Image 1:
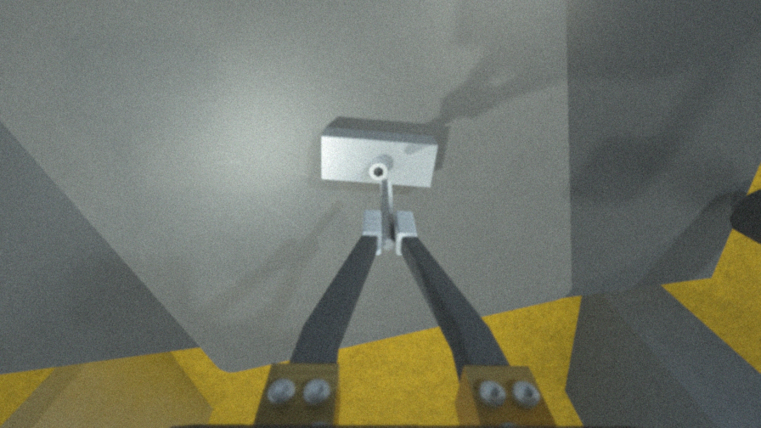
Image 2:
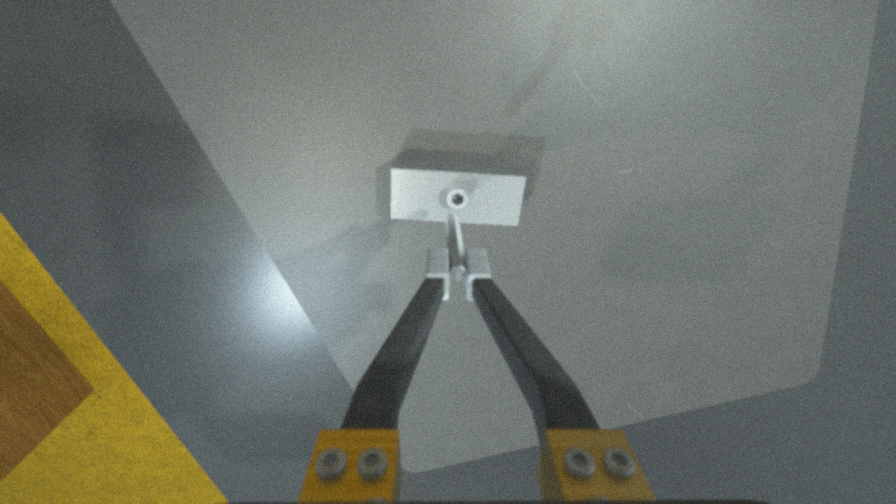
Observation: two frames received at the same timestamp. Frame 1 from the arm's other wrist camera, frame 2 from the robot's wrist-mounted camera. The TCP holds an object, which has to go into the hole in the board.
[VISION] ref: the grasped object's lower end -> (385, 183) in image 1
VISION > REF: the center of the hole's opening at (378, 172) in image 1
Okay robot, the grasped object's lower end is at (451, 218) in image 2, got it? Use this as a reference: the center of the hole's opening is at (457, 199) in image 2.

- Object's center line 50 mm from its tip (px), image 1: (387, 228)
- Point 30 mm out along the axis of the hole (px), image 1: (378, 190)
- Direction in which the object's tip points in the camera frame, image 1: [0.00, -0.53, 0.85]
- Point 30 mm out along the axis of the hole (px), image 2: (460, 218)
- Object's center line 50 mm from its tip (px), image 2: (456, 259)
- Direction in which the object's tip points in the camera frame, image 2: [-0.03, -0.42, 0.91]
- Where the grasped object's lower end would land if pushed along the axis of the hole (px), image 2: (450, 202)
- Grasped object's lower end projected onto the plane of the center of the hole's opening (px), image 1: (384, 169)
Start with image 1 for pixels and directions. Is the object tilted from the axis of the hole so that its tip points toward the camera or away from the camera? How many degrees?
Toward, 2.5 degrees
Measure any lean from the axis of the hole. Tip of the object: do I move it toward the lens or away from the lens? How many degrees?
Away from the lens, 2.5°
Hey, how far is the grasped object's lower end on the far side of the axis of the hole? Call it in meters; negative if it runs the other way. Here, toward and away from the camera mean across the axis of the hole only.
-0.002
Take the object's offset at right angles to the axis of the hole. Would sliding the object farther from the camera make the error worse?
No
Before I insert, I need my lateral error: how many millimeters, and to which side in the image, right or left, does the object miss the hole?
4 mm, right
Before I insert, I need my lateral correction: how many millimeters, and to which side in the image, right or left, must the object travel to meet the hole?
4 mm, left
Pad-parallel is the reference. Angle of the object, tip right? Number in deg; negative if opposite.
0.7
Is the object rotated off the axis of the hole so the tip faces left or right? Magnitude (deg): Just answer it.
Right, 0.9 degrees
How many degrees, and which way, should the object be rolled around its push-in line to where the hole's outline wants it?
12.7° counterclockwise.
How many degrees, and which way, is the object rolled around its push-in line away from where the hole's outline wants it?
12.7° clockwise.
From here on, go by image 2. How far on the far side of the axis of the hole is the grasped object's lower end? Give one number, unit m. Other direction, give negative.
0.002
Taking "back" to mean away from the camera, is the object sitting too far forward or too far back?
too far back
